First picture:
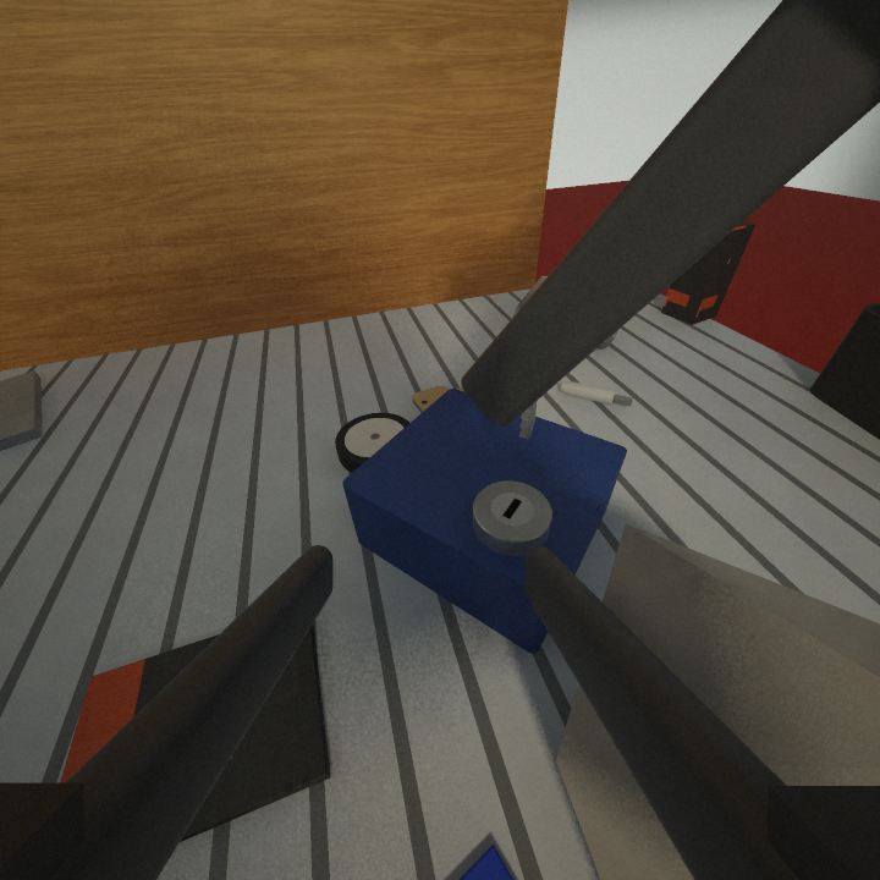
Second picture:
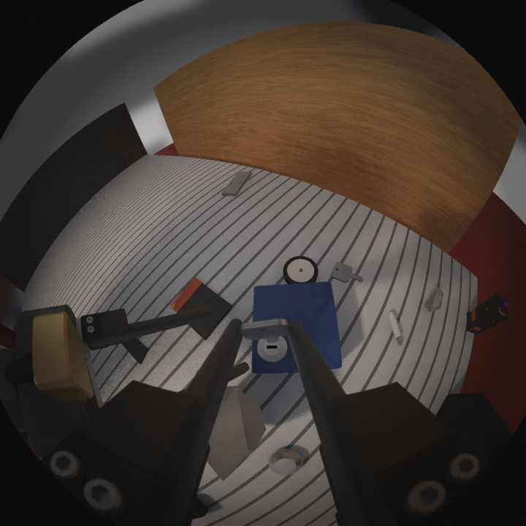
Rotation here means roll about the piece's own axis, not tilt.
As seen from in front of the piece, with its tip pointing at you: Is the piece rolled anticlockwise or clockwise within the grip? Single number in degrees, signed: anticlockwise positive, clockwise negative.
-6
